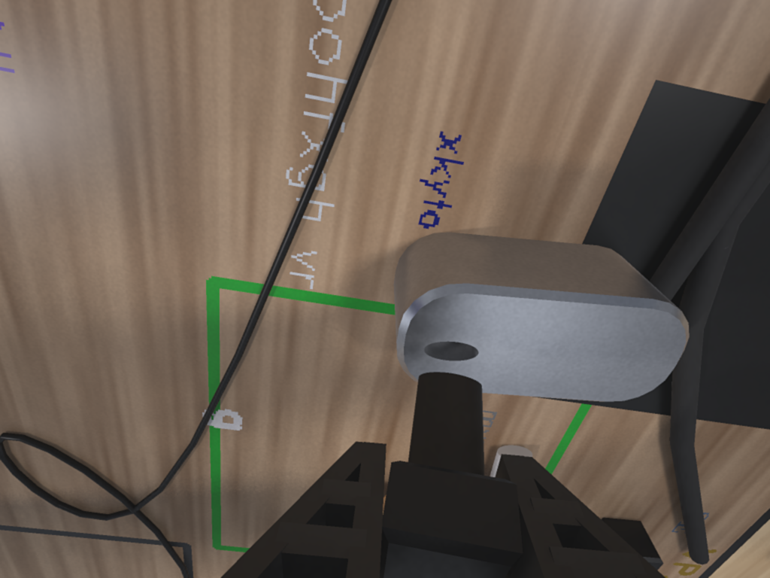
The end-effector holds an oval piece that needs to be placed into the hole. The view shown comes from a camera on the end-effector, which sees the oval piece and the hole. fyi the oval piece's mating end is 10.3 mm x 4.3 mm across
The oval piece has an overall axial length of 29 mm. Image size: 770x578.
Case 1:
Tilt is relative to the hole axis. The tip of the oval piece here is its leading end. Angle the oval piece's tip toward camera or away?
away
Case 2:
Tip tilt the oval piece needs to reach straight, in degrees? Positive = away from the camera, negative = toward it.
+4.2°
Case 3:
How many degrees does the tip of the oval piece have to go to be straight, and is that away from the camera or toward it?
4.2°, away from the camera
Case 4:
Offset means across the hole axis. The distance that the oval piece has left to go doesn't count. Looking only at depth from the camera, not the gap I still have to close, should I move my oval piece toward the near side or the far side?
Toward the far side.
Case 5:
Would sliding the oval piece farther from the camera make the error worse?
No
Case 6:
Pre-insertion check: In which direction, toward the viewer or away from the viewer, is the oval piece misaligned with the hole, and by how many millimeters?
Toward the viewer, 5.0 mm
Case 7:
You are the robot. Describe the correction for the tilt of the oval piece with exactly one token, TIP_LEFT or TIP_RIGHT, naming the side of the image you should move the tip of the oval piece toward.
TIP_LEFT
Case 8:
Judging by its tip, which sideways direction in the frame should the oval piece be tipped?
Left
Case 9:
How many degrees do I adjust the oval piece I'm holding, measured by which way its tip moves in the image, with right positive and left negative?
-10.5°
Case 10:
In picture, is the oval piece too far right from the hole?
No
